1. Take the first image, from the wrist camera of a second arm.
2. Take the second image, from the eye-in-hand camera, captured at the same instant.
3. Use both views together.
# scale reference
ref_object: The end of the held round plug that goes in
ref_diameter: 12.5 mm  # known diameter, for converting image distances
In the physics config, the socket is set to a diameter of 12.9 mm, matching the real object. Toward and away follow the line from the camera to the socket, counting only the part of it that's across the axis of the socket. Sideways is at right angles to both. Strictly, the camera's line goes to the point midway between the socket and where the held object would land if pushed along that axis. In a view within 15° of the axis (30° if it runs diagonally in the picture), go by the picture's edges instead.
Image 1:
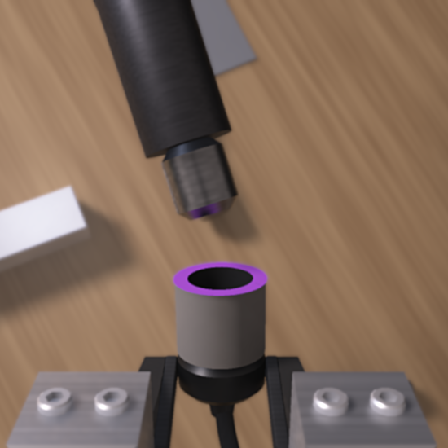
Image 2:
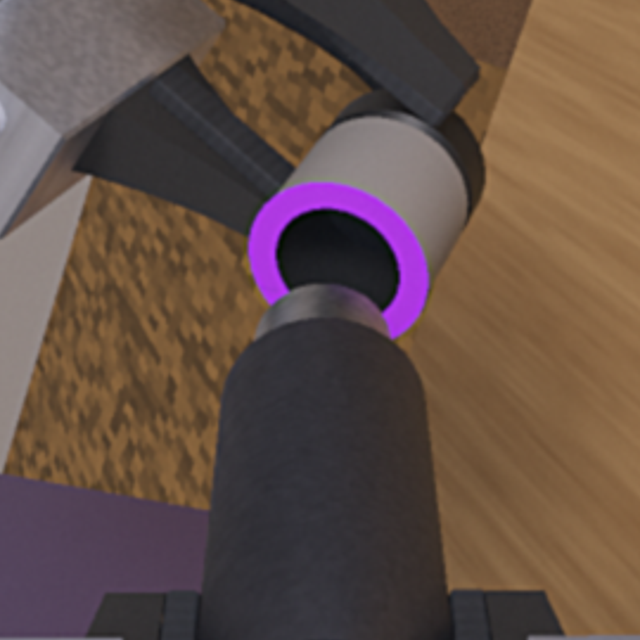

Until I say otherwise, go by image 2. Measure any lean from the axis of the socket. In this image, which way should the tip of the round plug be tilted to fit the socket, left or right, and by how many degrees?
Right, 13.6 degrees

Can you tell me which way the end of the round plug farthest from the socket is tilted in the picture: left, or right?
Right

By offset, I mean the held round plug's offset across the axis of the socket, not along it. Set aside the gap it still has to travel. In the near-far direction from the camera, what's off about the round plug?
It's too near the camera.

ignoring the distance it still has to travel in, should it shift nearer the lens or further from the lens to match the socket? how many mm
further from the lens, 1.4 mm

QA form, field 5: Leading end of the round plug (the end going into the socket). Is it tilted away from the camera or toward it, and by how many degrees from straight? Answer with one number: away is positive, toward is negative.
16.3°

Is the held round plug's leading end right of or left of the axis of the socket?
Right

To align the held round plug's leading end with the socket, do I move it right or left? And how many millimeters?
Left, 2.6 mm
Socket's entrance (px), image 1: (220, 278)
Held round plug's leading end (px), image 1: (211, 213)
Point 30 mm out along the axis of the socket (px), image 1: (218, 123)
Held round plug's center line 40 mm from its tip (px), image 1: (146, 12)
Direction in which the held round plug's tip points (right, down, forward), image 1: [0.30, 0.95, 0.07]
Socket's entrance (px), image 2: (337, 266)
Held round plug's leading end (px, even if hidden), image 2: (323, 338)
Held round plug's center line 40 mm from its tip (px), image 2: (324, 582)
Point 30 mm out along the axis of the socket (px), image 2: (220, 441)
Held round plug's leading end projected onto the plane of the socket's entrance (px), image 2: (365, 271)
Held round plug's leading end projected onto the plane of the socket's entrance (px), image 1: (212, 273)
